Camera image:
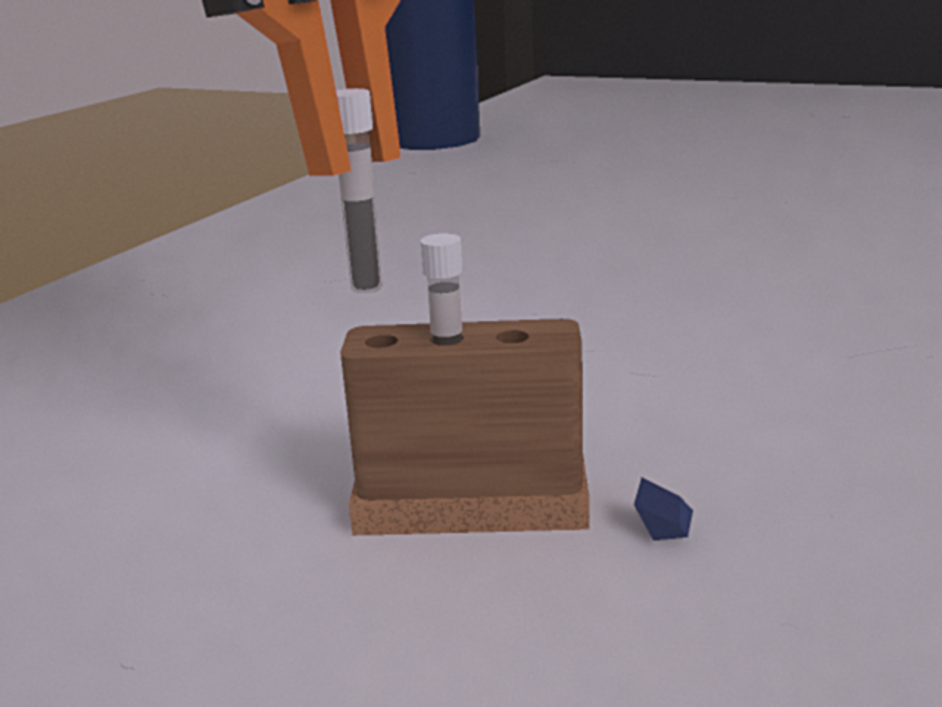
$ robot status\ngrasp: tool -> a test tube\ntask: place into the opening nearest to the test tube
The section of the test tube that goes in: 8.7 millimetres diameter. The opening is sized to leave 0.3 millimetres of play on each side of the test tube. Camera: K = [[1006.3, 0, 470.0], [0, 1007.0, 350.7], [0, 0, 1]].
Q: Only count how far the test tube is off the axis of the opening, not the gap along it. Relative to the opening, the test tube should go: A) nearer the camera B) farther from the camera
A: B
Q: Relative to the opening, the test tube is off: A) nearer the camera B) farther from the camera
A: A
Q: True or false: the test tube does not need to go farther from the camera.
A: False
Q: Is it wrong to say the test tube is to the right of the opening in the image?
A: Yes
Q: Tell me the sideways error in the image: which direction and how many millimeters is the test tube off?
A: Left, 2.6 mm
